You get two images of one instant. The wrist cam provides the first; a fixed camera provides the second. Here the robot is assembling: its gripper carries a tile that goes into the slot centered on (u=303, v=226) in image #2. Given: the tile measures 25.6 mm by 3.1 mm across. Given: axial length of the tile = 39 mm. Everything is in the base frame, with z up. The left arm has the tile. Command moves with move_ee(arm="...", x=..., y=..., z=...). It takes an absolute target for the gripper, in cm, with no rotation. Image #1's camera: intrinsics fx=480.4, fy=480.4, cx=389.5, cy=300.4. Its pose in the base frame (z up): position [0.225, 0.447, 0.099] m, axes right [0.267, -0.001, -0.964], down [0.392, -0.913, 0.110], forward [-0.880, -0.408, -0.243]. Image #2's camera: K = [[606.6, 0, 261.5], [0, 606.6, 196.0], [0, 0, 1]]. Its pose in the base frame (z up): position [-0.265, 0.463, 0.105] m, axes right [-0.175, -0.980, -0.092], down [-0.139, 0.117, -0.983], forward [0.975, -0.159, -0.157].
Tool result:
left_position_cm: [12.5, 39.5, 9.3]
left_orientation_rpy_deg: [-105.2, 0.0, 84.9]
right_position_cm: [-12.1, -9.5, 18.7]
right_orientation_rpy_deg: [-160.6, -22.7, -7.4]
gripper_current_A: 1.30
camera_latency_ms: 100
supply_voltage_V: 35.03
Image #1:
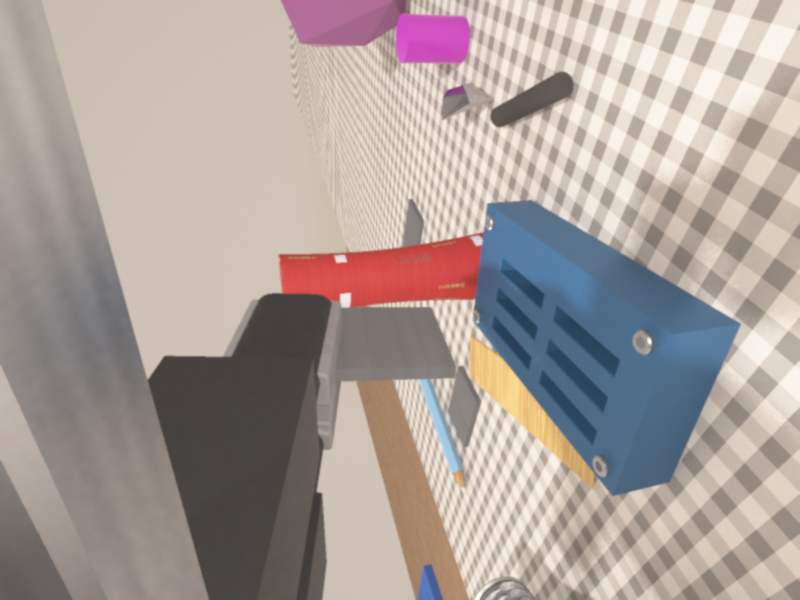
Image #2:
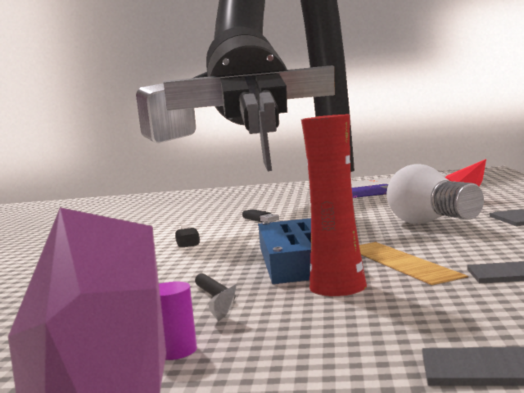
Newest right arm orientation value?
[-160.6, -22.7, -7.4]
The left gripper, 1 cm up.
move_ee(arm="left", x=12.5, y=39.5, z=10.3)
